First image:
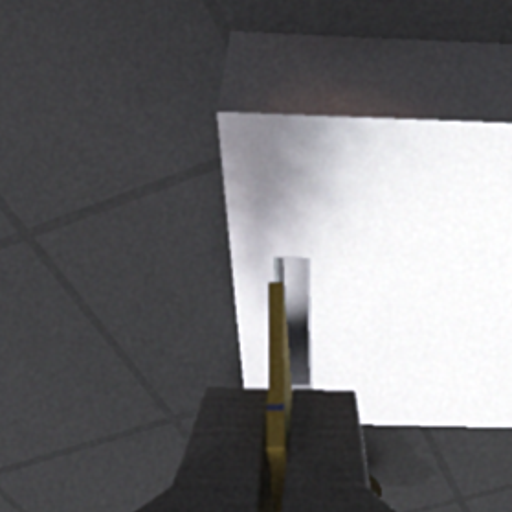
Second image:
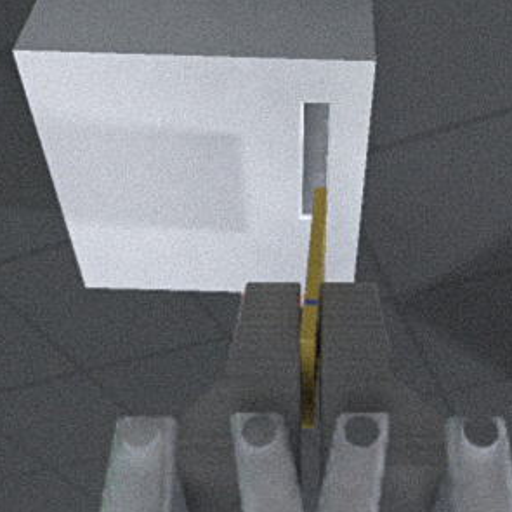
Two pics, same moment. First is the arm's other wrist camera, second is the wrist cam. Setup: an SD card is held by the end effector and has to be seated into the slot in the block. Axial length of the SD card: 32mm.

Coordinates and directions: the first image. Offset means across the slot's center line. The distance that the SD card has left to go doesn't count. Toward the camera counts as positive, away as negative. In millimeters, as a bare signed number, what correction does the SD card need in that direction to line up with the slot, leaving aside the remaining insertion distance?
-6

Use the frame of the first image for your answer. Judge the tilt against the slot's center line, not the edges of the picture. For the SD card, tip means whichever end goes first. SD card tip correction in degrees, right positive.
3

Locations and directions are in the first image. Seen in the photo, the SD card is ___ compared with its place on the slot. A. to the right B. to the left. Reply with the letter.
B

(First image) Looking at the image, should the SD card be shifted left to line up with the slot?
No
